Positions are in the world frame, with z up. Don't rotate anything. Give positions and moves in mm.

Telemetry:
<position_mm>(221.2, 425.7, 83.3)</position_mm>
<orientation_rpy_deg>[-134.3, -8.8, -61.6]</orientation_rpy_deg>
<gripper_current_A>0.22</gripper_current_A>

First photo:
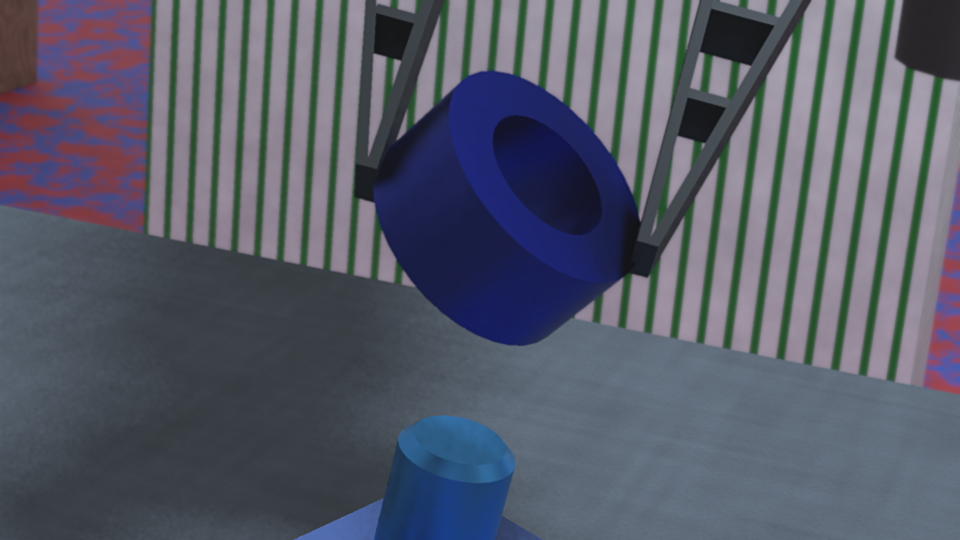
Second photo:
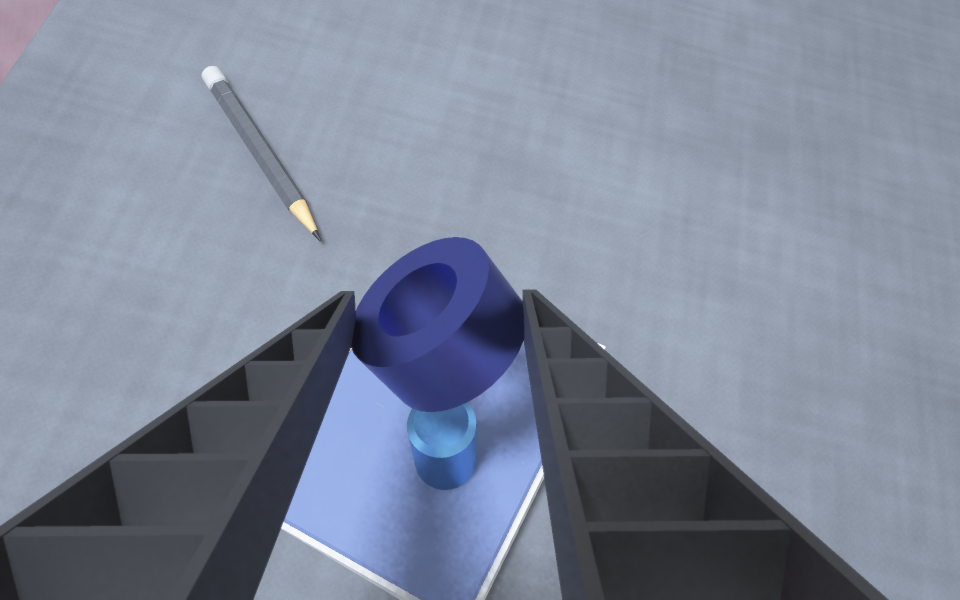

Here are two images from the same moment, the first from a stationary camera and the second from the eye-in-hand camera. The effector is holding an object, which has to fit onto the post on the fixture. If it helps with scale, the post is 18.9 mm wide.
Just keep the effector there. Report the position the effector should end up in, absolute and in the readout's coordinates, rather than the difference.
(221.2, 425.7, 83.3)
